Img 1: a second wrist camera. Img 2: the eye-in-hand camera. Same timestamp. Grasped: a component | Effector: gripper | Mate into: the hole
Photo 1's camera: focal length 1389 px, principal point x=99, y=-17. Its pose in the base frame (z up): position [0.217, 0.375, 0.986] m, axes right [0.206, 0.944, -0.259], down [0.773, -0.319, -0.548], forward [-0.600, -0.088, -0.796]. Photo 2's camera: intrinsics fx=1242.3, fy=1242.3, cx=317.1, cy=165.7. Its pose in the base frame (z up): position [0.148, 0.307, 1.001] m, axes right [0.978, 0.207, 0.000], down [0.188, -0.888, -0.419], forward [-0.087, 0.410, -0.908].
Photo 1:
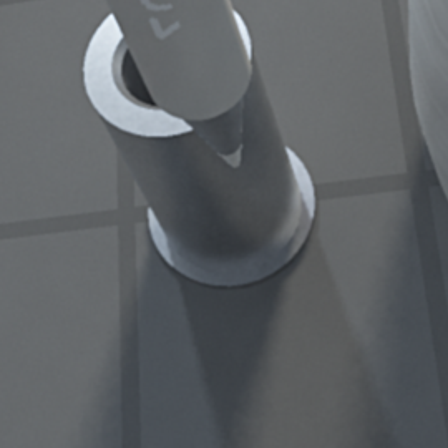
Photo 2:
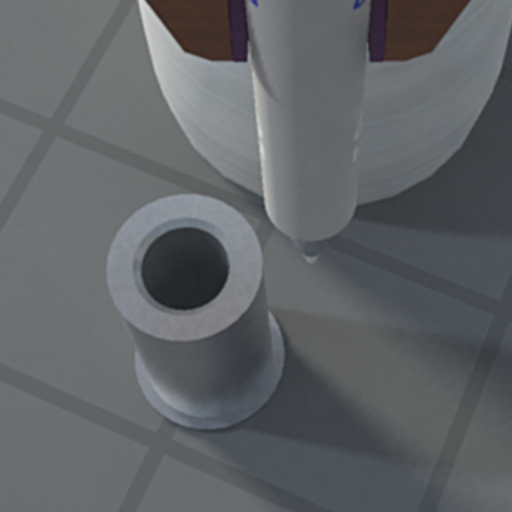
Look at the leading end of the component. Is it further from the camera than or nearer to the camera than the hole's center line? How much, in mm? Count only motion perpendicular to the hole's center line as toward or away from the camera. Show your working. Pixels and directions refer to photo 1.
Photo 1: bottom at x=235, y=162, hole at x=166, y=59
Photo 2: bottom at x=311, y=259, hole at x=184, y=265
Let g be the gap along the axis, d the offset away from photo 1's camera, and s the offset to the right in photo 1
s ≈ 3.0 mm
In photo 1 it looks -15.0 mm out along the axis: 0.55 g + 0.84 d - 0.01 s = -15.0
In photo 2 it looks 17.6 mm across the axis (right is positive): -0.92 d + 0.4 s = 17.6
Solving: g = 0.0 mm, d = -17.8 mm
Final answer: 17.8 mm nearer
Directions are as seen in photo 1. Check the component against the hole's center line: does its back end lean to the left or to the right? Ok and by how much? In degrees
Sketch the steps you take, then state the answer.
Bottom at x=235, y=162
30 mm back along its center line: x=183, y=36
If it were straight, that would be at x=183, y=36
The difference has a component of 0.0 px to the right
At about 9.46 px/mm, that's 0.0 / 9.46 = 0.0 mm
Its back end leans asin(0.0 / 30) = 0° that way
Final answer: 0°
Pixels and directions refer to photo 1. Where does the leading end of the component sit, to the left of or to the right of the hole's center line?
Right
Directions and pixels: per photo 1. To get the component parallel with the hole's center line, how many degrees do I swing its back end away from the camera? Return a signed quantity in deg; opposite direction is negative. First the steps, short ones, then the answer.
If it were straight, the component would be seen about 28° from end-on
It's seen about 28° from end-on
Its back end leans 28 - 28 = 0°
Final answer: 0
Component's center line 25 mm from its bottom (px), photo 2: x=310, y=189
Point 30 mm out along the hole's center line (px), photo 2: x=160, y=180
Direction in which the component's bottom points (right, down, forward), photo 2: [0.00, 0.42, 0.91]
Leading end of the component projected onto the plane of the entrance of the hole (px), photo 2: x=311, y=259
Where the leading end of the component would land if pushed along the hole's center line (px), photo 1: x=235, y=163
